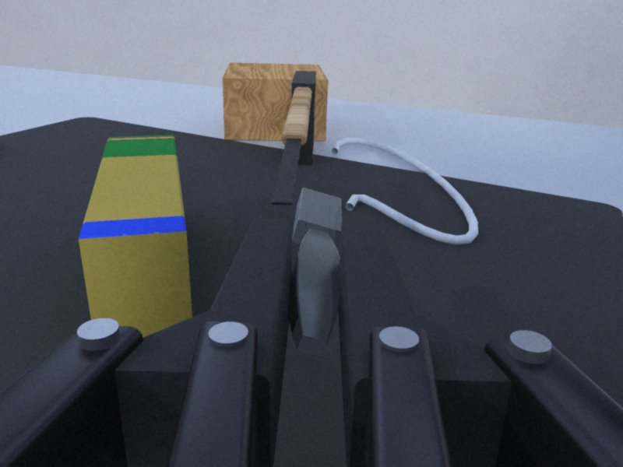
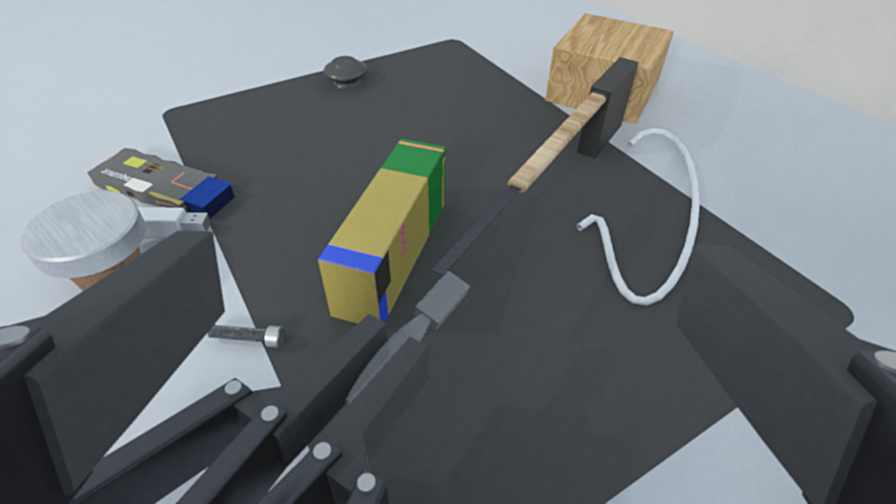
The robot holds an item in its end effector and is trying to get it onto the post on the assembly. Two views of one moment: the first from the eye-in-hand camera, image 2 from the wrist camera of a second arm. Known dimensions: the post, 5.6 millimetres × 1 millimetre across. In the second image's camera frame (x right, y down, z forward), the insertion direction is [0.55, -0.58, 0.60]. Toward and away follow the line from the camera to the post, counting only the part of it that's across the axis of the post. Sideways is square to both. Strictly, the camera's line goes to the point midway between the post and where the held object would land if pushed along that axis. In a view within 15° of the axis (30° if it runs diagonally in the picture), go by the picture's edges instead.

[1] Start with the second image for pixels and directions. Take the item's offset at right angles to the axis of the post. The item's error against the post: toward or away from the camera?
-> Toward

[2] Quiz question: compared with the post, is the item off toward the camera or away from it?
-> Toward it

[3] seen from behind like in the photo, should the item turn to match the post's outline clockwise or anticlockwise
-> anticlockwise

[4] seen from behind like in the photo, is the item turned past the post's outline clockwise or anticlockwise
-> clockwise

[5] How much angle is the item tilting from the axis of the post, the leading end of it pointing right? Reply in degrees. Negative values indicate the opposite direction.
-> 0

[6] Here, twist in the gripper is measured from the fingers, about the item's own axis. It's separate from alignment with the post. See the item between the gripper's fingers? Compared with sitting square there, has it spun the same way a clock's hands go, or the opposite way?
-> It has spun the same way as a clock's hands, by 15°.

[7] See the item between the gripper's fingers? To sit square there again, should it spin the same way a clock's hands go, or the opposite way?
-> It should spin the opposite way to a clock's hands, by 15°.
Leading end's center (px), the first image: (318, 202)
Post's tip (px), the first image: (281, 203)
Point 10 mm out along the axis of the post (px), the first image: (279, 218)
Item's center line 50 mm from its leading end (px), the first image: (314, 305)
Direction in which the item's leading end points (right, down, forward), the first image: [0.03, -0.42, 0.91]
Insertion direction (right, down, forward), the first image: [0.02, -0.41, 0.91]
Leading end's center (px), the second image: (457, 282)
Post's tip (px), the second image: (437, 272)
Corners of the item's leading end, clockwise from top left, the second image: (448, 270), (470, 285), (466, 293), (445, 278)
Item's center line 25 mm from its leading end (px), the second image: (419, 326)
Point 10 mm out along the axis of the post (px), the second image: (422, 288)
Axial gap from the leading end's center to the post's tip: 0.2 mm
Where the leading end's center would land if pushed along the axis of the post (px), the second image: (458, 281)
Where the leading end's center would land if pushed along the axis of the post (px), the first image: (318, 201)
